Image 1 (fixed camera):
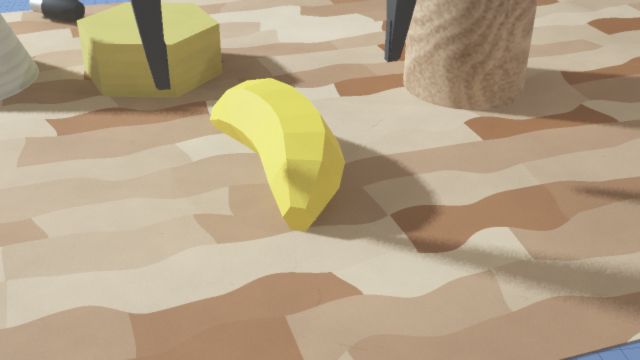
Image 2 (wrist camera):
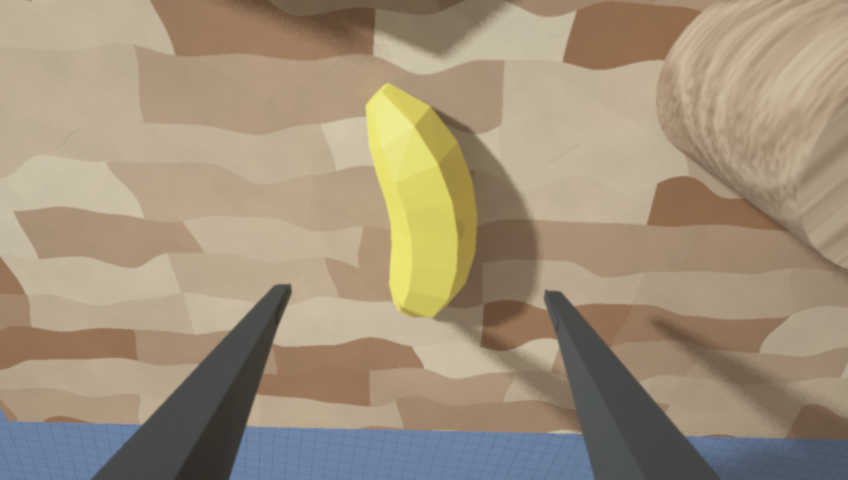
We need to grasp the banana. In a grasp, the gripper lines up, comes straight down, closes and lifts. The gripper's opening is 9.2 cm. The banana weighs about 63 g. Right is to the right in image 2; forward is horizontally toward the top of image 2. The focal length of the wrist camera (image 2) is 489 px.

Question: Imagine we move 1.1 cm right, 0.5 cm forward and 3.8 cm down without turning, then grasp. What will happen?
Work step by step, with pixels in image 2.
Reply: Open fingertips: [336, 226] and [551, 231]
Their height above the table: 1.1 cm
Way in: clear.
The fingers overlap it by 2.0 cm from their tips.
Width at the pads: 3.5 cm
Once gripped, the pads press on it head-on.
Weight: about 63 g
Center of mass: [425, 220], 0.6 cm horizontally from the middle of where it's gripped
The pads can hold that.
Answer: It's held firmly, and lifts cleanly.
